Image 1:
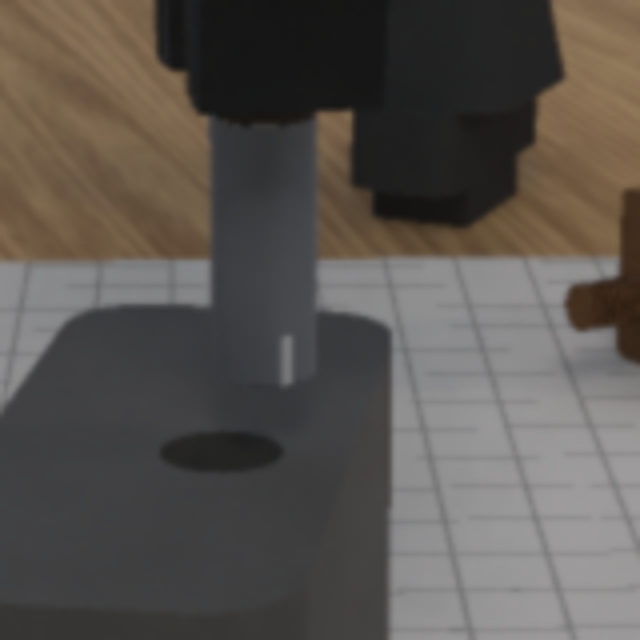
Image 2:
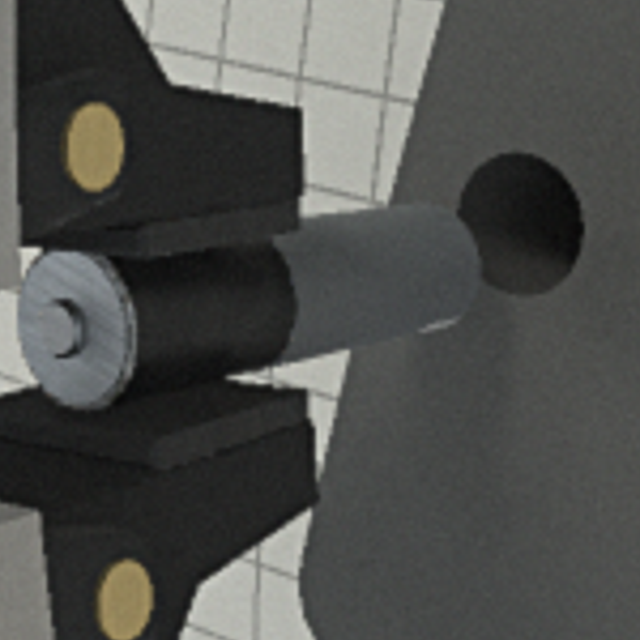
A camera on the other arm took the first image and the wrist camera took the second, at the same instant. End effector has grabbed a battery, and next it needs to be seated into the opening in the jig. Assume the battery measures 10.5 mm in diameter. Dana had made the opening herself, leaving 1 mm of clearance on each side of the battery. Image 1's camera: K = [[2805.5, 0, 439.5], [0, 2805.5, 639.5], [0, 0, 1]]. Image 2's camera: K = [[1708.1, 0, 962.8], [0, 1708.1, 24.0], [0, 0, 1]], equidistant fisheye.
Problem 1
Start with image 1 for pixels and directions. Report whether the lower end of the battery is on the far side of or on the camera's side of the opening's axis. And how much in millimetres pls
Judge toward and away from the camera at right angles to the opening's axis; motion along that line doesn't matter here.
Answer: far side, 4 mm
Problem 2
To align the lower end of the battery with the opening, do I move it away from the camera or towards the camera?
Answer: towards
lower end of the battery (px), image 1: [264, 372]
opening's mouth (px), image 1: [221, 451]
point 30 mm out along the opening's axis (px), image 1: [216, 156]
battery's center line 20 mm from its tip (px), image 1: [263, 178]
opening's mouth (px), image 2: [519, 224]
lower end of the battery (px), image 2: [428, 265]
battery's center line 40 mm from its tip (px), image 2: [112, 320]
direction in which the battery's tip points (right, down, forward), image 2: [0.23, 0.04, 0.97]
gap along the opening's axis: 7 mm
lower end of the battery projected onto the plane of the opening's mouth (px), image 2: [470, 255]
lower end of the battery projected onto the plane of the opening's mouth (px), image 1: [264, 438]
